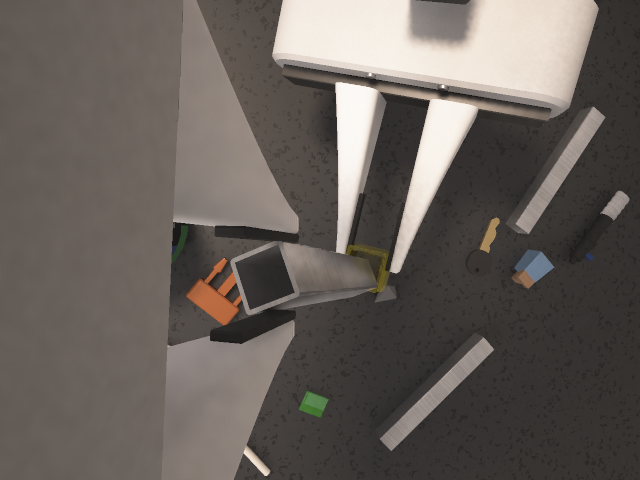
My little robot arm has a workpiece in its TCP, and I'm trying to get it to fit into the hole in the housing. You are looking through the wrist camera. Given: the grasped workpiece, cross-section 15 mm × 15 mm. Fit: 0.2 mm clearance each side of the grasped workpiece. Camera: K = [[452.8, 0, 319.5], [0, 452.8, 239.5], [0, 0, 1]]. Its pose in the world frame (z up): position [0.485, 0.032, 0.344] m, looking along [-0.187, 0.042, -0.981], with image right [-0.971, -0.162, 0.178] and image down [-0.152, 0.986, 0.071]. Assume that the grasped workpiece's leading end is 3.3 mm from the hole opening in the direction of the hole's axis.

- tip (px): [359, 278]
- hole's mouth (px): [361, 268]
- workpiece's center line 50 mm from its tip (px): [332, 277]
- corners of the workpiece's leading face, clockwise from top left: [339, 269], [367, 258], [378, 287], [350, 297]
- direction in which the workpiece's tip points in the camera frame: [0.29, 0.08, 0.95]
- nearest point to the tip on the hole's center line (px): [360, 269]
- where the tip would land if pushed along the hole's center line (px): [360, 277]

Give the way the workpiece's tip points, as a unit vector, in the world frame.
[-0.47, 0.07, -0.88]

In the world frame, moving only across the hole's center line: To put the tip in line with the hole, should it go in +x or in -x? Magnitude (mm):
-x, 0.2 mm

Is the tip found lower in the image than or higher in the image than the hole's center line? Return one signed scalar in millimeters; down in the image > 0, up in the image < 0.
+4.5

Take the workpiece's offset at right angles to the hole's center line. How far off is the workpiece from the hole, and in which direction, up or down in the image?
4.5 mm down

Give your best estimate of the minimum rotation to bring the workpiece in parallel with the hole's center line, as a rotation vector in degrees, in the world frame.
[-2, -3, 1]

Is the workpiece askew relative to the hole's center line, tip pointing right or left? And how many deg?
right, 2 deg

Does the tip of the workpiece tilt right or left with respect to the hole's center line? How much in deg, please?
right, 2 deg

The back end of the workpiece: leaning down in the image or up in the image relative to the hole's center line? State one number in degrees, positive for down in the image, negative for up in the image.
-3

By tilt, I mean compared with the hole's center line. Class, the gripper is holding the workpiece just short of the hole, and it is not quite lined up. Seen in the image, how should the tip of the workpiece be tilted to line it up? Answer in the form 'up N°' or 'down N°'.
up 3°

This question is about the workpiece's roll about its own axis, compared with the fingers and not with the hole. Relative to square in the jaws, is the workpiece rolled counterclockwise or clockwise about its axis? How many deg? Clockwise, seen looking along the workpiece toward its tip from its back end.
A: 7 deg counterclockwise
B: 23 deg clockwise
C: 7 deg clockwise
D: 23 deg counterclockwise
D
